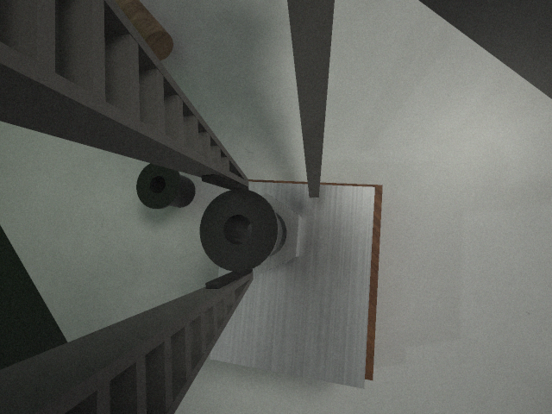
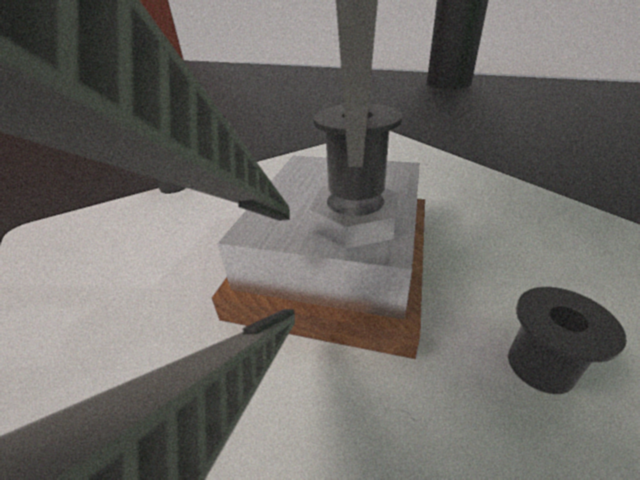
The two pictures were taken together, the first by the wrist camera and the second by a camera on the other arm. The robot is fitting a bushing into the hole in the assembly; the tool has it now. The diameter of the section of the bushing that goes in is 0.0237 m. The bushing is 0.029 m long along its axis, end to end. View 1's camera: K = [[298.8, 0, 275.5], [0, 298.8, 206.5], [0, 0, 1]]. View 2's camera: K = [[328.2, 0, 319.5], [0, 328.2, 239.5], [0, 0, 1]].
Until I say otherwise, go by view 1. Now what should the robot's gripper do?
It's lined up and straight, so guide it straight in.

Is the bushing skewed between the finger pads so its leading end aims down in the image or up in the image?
Down

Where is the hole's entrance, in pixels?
(262,232)

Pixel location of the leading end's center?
(258,232)

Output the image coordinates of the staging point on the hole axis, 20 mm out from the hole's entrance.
(250,231)

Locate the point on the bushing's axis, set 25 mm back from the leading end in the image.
(240,230)

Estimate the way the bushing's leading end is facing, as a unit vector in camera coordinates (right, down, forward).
[0.22, 0.12, 0.97]

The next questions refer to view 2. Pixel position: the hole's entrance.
(355,200)

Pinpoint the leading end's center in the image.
(356,186)

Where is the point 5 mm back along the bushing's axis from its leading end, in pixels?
(356,175)

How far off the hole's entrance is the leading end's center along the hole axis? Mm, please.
7.0 mm

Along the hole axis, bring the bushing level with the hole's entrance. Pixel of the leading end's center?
(356,201)

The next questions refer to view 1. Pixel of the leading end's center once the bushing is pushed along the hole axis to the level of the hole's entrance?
(262,232)
